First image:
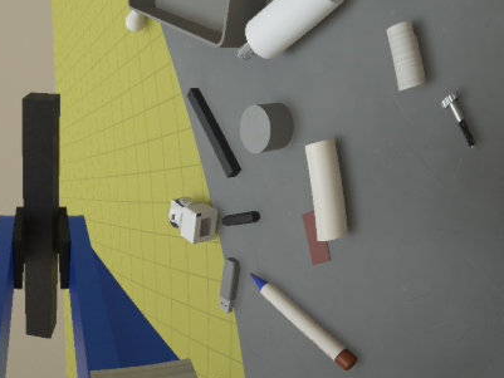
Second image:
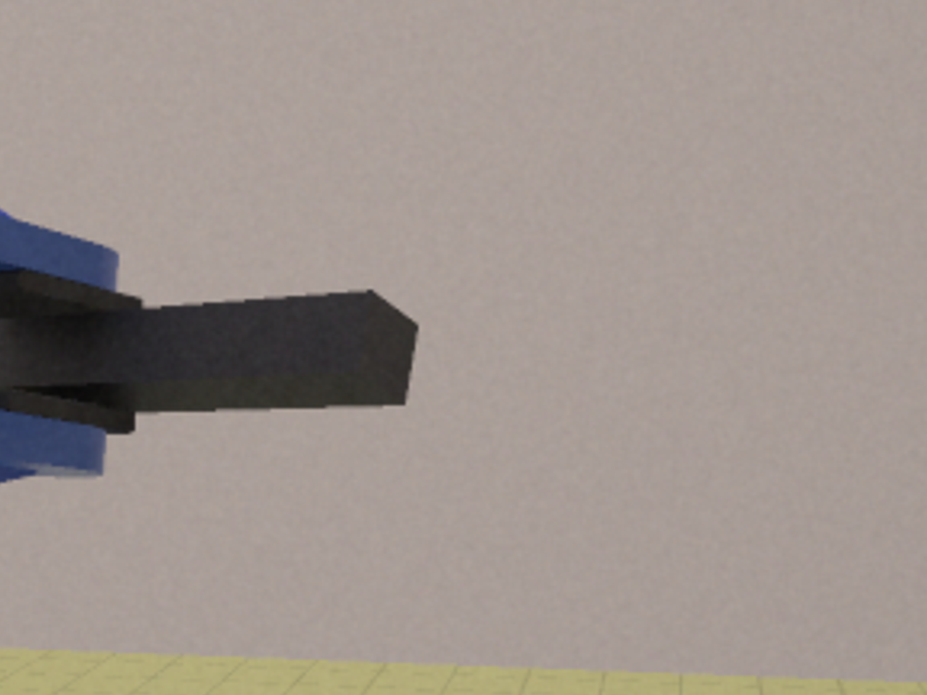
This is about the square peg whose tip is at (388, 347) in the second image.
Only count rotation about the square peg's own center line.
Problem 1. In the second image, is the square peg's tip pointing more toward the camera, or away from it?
toward
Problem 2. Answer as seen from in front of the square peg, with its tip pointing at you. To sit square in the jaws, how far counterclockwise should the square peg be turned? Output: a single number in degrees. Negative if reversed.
15
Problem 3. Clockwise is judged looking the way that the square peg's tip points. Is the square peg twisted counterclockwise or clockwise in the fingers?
counterclockwise
